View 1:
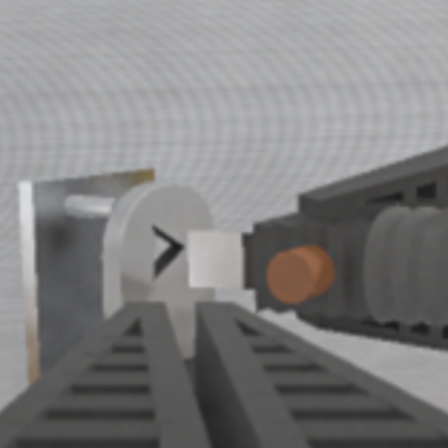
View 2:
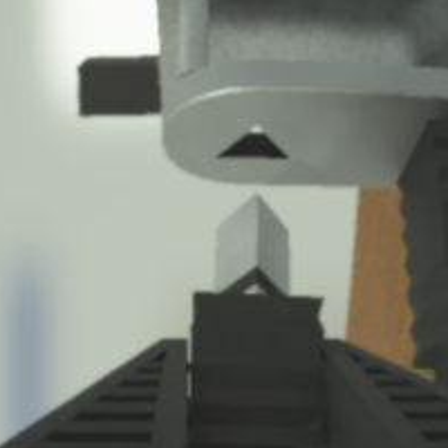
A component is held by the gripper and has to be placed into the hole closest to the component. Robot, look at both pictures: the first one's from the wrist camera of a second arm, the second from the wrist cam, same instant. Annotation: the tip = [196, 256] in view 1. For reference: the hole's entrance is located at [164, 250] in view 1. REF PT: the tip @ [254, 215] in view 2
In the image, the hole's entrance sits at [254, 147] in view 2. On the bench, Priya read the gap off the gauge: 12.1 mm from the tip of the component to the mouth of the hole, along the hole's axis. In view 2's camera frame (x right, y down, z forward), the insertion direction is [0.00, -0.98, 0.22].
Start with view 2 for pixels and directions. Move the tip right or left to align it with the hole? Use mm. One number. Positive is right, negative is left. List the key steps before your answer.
Tip at [254, 215], hole at [254, 147]
Gap along the axis ≈ 12.1 mm
Pushed straight in, it lands at [252, 153]
Its miss has a component of 1.8 px left
Scale that way ≈ 5.71 px/mm
Offset = 1.8 / 5.71 = 0.3 mm
Answer: 0.3

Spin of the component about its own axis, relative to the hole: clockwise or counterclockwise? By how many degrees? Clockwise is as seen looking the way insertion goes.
0 degrees

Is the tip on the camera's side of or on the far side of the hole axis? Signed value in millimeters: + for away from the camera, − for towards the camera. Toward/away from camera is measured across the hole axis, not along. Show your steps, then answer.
View 2: tip at [254, 215], hole at [254, 147]
View 1: tip at [196, 256], hole at [164, 250]
Let g be the gap along the axis, d the offset away from view 2's camera, and s the offset to the right in view 2
s ≈ -0.3 mm
In view 2 it looks 11.7 mm out along the axis: 0.88 g + 0.48 d = 11.7
In view 1 it looks 7.5 mm out along the axis: 0.74 g - 0.64 d + 0.2 s = 7.5
Solving: g = 12.1 mm, d = 2.2 mm
Answer: 2.2

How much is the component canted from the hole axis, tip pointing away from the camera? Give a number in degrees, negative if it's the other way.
10
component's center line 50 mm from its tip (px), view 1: [404, 264]
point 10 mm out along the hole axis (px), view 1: [195, 255]
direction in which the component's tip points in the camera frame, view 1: [-0.80, -0.08, 0.59]
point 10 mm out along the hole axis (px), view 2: [255, 199]
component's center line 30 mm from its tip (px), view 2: [252, 378]
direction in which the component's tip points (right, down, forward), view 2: [0.04, -0.93, 0.38]
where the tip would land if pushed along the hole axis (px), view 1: [158, 251]
